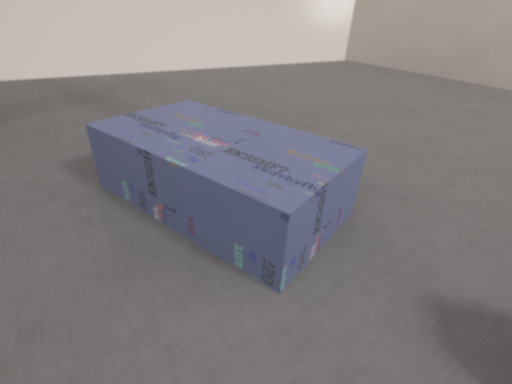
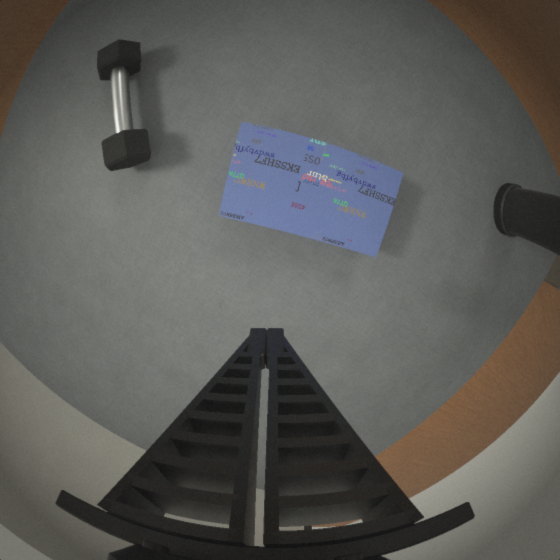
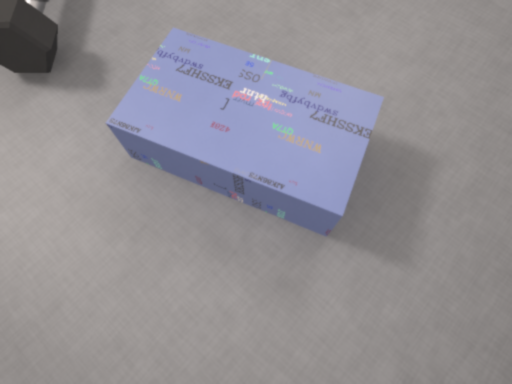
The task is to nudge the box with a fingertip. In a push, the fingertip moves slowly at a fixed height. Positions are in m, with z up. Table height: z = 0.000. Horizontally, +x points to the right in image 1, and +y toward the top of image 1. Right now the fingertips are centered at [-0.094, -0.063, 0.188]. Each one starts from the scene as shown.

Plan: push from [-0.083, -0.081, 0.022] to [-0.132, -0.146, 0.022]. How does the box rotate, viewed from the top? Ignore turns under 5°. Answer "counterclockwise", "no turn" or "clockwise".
clockwise

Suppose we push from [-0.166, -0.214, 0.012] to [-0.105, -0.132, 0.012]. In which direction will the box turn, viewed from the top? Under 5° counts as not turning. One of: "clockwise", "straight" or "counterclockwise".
counterclockwise

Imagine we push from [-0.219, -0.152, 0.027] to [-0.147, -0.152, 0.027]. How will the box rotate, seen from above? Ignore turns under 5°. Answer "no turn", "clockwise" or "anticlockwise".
anticlockwise
